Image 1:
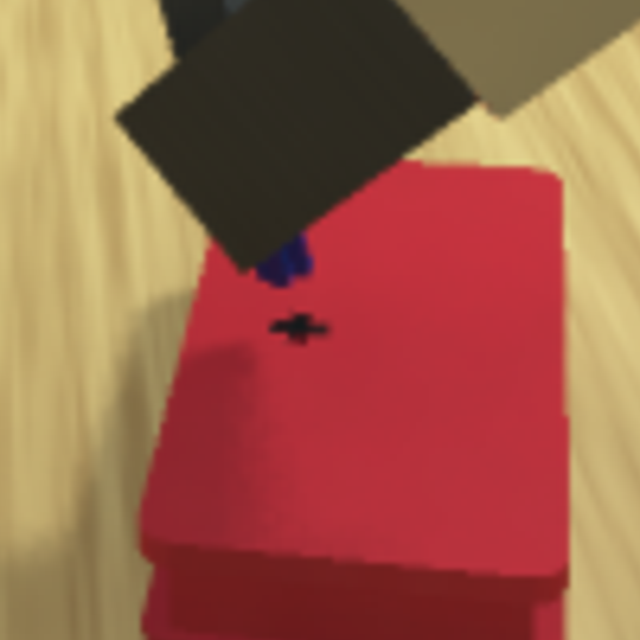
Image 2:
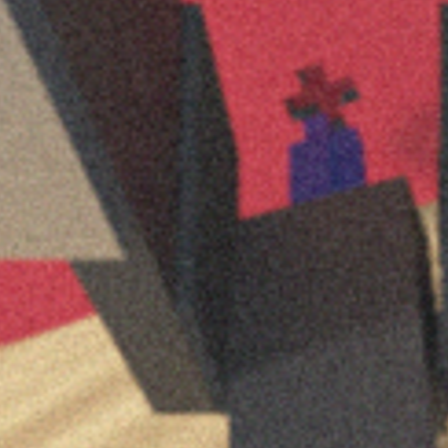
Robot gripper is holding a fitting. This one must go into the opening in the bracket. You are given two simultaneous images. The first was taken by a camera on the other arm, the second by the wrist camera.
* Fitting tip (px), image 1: (286, 274)
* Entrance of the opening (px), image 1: (299, 328)
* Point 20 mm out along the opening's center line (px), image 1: (297, 182)
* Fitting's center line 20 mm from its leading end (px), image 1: (246, 127)
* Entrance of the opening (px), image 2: (322, 99)
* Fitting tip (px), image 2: (326, 143)
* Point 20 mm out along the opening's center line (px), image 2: (310, 189)
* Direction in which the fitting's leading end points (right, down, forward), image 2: [-0.07, -0.69, 0.72]
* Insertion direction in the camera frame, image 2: [0.01, -0.52, 0.85]
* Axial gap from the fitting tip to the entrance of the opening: 7 mm
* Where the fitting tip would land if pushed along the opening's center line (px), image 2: (330, 112)
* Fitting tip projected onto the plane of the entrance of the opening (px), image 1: (287, 328)
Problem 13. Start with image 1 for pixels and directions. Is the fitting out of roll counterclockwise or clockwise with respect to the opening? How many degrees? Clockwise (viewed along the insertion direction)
5° clockwise
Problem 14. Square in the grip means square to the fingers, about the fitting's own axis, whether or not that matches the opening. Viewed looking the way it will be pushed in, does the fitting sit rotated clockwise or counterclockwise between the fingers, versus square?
counterclockwise
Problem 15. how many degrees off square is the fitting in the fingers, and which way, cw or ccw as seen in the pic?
16° ccw
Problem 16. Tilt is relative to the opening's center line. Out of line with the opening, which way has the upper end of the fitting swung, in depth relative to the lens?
Away from the lens
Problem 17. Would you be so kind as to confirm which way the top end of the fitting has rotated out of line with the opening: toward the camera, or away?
Away
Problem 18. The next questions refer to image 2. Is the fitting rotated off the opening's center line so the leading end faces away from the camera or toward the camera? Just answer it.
Toward
